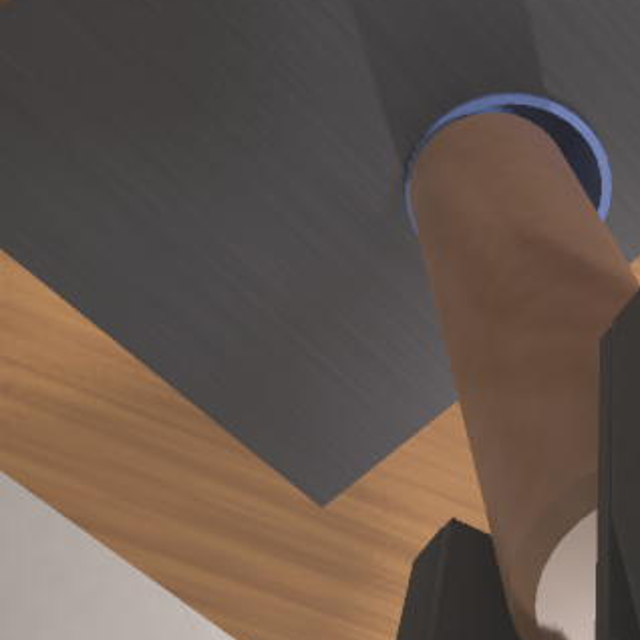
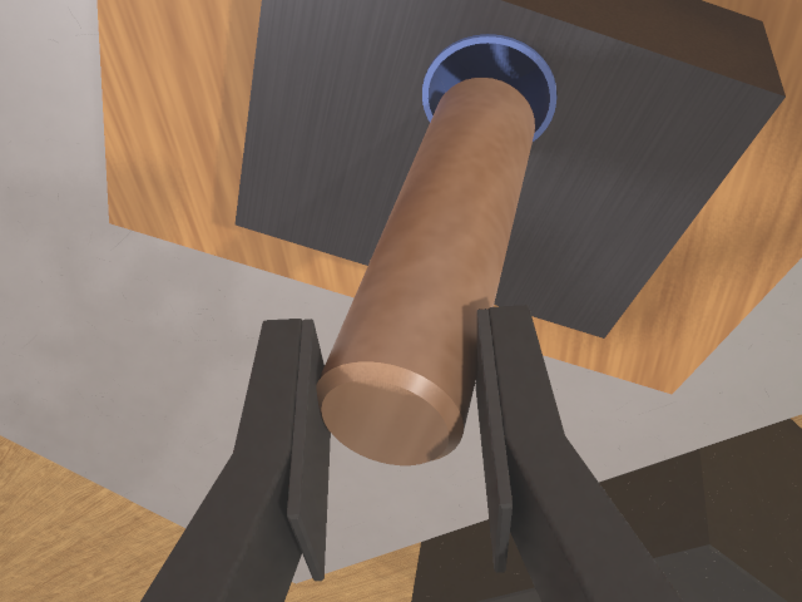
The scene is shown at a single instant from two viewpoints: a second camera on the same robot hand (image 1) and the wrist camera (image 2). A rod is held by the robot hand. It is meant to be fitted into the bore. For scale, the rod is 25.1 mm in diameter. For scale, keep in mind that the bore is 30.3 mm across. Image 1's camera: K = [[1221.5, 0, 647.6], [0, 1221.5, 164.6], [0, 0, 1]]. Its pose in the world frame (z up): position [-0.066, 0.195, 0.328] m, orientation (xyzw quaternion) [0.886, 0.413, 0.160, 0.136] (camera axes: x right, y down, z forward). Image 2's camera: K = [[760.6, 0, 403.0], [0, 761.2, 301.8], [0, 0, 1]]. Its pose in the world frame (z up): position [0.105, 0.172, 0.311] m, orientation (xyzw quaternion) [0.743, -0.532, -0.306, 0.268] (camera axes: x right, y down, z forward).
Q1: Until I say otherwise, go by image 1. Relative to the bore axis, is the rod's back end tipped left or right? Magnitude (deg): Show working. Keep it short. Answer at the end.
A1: Tip at [488, 183]
50 mm back along its center line: [548, 330]
If it were straight, that would be at [509, 342]
The difference has a component of 40.7 px right
At about 8.22 px/mm, that's 40.7 / 8.22 = 5.0 mm
Its back end leans asin(5.0 / 50) = 6° that way, so its tip points left
So: 6° right
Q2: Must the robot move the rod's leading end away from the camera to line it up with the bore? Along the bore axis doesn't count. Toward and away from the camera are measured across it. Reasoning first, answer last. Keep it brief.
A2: Image 1: tip at [488, 183], bore at [509, 191]
Image 2: tip at [485, 120], bore at [488, 99]
Let g be the gap along the axis, d the offset away from image 1's camera, and s the offset to the right in image 1
s ≈ -3.2 mm
In image 1 it looks -1.9 mm out along the axis: 0.4 g + 0.92 d + 0.02 s = -1.9
In image 2 it looks 5.1 mm out along the axis: 0.53 g - 0.61 d - 0.58 s = 5.1
Solving: g = 2.5 mm, d = -3.1 mm
So: Yes
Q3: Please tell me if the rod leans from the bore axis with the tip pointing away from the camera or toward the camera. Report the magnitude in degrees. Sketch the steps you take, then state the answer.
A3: If it were straight, the rod would be seen about 23° from end-on
It's seen about 23° from end-on
Its back end leans 23 - 23 = 0°
So: 0°
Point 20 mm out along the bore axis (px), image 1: [519, 245]
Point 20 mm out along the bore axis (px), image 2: [480, 146]
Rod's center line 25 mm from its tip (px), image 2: [467, 175]
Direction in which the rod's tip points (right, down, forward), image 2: [0.24, -0.67, 0.71]
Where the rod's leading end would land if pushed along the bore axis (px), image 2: [486, 115]
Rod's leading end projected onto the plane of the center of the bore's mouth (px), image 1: [487, 177]
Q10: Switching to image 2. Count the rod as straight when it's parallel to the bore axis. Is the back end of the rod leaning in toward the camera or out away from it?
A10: toward
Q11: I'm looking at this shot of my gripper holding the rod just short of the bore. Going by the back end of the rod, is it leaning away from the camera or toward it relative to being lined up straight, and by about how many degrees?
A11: Toward the camera, 3°
